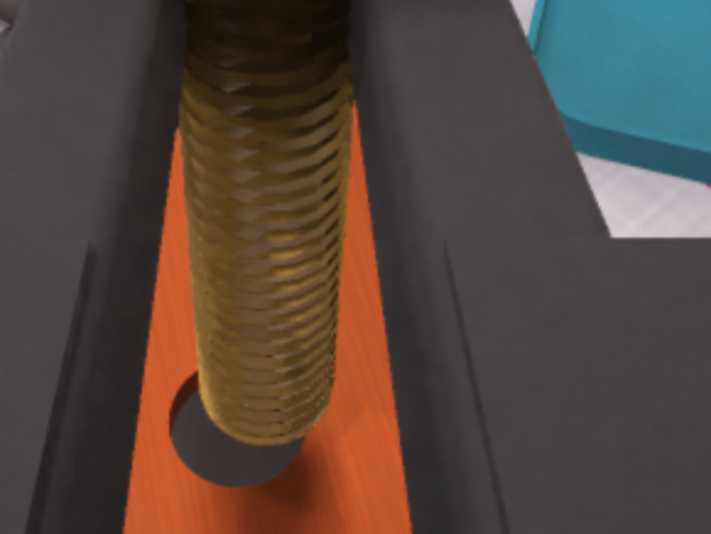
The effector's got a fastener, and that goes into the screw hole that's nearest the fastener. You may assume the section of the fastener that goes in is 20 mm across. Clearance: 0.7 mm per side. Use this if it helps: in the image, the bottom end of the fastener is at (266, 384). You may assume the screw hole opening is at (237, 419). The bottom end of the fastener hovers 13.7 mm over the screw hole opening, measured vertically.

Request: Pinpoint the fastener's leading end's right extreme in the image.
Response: (328, 383)
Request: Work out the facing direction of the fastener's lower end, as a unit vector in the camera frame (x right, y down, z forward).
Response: [0.00, 0.74, 0.67]
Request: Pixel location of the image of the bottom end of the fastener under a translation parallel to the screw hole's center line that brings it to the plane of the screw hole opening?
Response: (266, 431)
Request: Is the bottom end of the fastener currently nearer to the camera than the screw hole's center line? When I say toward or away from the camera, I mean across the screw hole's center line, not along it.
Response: Yes
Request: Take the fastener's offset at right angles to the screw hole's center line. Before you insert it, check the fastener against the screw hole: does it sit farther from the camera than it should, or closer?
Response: Closer
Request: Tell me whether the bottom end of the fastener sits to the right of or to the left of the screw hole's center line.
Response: Right
